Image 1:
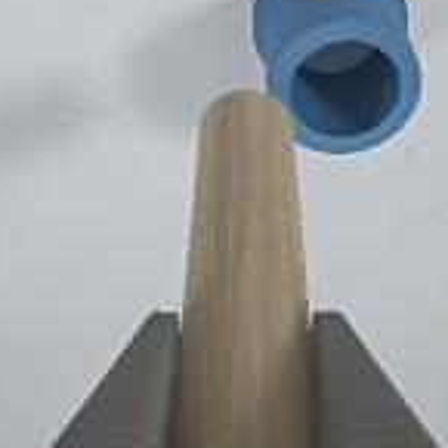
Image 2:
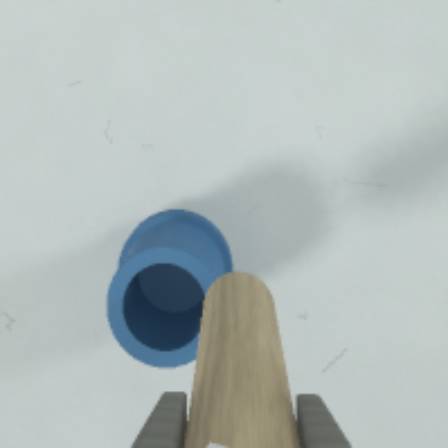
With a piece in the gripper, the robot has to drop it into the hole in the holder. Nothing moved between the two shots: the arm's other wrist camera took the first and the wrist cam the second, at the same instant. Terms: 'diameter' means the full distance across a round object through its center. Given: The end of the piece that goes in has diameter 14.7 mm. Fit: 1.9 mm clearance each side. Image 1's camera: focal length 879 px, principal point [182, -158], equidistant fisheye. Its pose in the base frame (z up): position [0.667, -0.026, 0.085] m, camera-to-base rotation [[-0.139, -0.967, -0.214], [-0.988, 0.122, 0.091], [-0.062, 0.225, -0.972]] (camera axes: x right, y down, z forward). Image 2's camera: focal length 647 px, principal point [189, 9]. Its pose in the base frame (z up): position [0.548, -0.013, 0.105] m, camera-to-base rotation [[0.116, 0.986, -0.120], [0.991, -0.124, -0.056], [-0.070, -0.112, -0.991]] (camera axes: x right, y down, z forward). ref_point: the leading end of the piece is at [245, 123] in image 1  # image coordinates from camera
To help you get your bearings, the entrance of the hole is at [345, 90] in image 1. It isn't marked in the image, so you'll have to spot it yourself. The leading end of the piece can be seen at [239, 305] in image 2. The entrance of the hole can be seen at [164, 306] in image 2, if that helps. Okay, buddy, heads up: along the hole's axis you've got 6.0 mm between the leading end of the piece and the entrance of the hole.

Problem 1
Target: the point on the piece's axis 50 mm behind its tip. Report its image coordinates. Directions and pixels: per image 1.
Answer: [245, 348]
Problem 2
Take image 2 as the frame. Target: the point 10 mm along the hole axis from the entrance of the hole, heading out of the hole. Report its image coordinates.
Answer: [159, 323]
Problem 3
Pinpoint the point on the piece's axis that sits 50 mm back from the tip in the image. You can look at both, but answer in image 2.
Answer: [241, 434]
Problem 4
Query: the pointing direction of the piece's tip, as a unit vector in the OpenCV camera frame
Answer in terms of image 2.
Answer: [0.07, 0.11, 0.99]
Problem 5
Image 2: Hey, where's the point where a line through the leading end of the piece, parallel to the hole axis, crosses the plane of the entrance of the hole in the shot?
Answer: [238, 296]
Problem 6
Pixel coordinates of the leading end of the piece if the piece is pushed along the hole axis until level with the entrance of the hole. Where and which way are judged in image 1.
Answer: [245, 105]
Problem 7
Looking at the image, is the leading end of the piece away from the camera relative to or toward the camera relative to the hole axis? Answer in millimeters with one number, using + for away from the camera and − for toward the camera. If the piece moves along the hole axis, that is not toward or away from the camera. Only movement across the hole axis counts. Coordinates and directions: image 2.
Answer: -5.1
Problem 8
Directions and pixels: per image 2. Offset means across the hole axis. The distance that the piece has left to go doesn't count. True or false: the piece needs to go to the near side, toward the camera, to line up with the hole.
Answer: False
